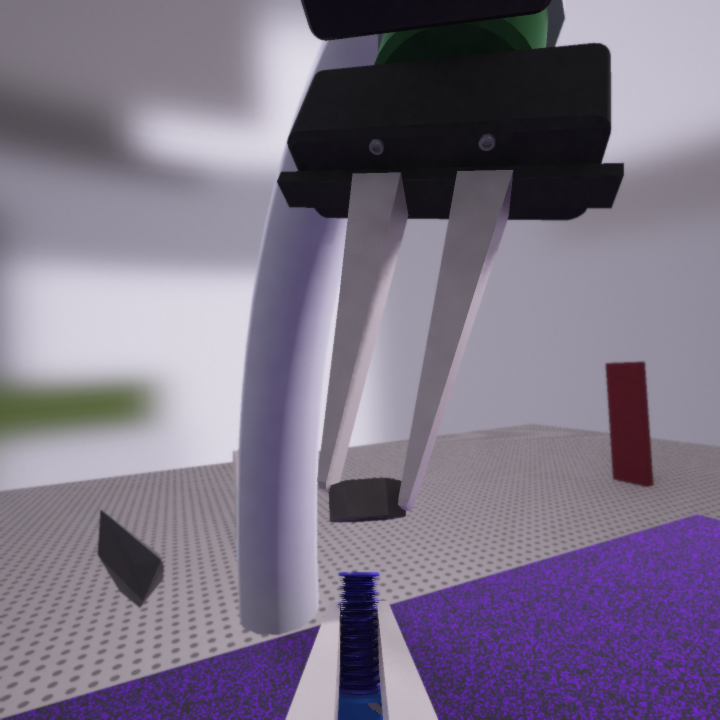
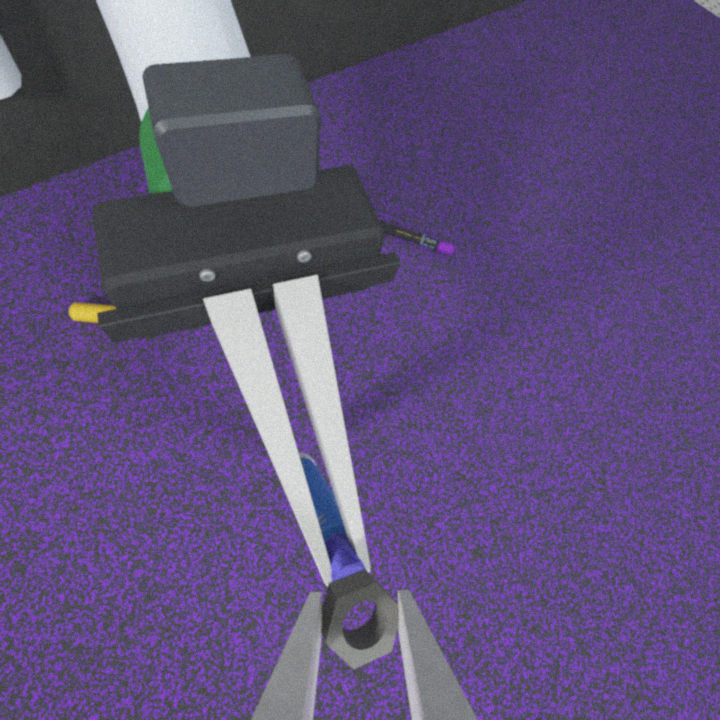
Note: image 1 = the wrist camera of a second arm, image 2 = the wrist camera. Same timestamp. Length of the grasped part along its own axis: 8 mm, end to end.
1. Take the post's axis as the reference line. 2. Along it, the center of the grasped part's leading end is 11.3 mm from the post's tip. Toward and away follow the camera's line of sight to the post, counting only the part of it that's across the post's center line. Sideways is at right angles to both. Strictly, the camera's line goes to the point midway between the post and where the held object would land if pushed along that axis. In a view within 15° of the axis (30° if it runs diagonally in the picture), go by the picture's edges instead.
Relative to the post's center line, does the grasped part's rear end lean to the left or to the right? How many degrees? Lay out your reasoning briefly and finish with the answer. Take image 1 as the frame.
Leading end at (368, 519)
10 mm back along its center line: (365, 477)
If it were straight, that would be at (367, 477)
The difference has a component of 2.7 px to the left
At about 3.99 px/mm, that's 2.7 / 3.99 = 0.7 mm
Its rear end leans asin(0.7 / 10) = 4° that way, so its leading end points to the right
Answer: 4 degrees left
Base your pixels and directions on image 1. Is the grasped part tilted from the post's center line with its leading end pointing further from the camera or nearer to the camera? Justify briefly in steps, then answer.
Leading end at (368, 519)
10 mm back along its center line: (365, 477)
If it were straight, that would be at (367, 477)
The difference has a component of 0.3 px nearer to the camera
At about 0.78 px/mm, that's 0.3 / 0.78 = 0.4 mm
Its rear end leans asin(0.4 / 10) = 2° that way, so its leading end points further from the camera
Answer: further
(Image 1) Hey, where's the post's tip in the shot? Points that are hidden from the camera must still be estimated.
(358, 572)
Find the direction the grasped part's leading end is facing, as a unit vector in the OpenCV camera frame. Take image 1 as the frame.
[0.07, 0.91, -0.40]
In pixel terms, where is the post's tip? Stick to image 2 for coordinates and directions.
(352, 582)
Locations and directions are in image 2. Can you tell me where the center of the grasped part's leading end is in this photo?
(354, 607)
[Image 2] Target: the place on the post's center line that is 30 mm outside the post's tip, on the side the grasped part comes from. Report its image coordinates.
(386, 656)
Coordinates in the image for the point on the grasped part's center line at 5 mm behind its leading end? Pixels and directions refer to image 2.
(360, 617)
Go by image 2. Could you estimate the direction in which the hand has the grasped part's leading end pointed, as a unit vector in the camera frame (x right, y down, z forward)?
[-0.29, 0.06, 0.95]
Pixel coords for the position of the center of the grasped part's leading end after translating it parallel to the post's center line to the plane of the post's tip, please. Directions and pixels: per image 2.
(344, 583)
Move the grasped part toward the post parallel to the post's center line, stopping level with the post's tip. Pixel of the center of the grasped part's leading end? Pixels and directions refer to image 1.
(368, 572)
